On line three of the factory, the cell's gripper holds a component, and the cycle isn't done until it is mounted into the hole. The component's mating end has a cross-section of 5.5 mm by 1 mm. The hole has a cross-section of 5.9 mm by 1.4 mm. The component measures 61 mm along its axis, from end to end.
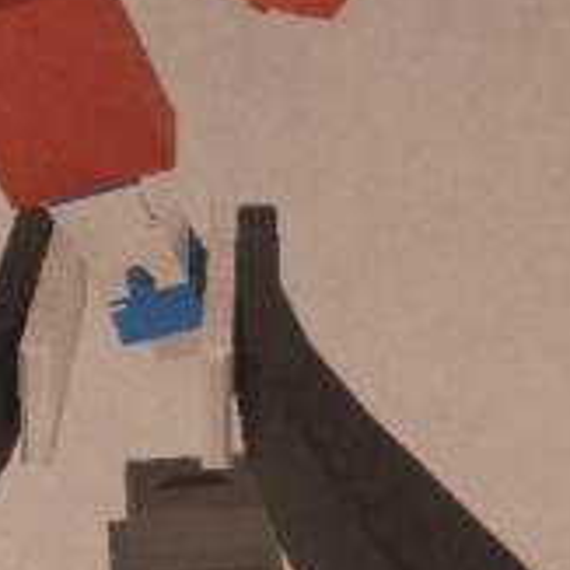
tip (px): x=193, y=350
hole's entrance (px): x=195, y=480
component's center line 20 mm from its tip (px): x=99, y=169
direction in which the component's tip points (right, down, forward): [0.30, 0.72, 0.62]
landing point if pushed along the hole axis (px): x=194, y=459
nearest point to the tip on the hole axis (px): x=193, y=370
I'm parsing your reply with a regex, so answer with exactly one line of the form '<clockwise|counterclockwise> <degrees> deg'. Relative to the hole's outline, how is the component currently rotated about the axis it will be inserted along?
clockwise 6 deg
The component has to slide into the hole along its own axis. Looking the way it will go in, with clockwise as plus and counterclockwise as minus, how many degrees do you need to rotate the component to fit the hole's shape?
-6°
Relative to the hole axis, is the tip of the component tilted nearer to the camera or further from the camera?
further
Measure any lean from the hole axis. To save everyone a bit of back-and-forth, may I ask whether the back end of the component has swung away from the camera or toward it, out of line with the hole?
Toward
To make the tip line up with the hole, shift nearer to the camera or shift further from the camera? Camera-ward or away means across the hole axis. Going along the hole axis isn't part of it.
nearer
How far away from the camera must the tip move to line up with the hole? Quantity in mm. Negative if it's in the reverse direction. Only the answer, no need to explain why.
-2.4
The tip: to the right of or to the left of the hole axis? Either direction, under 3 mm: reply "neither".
neither
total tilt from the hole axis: 20°
